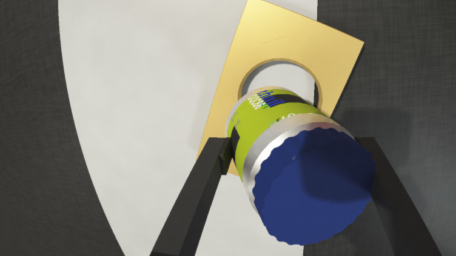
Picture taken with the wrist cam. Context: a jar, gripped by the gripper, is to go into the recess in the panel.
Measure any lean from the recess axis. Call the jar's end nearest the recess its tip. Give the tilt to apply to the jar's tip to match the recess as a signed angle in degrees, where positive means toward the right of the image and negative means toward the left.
+20.8°

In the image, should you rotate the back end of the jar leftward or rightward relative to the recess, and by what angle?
Leftward, 20.8°

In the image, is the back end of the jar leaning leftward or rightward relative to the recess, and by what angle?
Rightward, 20.8°

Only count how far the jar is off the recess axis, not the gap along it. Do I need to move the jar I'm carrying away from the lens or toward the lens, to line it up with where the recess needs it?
I need to move it toward the lens.

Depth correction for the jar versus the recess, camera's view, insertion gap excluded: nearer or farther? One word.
nearer

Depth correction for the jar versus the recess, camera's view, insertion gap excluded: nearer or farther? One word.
nearer

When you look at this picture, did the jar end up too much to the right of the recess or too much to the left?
left

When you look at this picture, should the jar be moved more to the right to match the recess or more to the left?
right
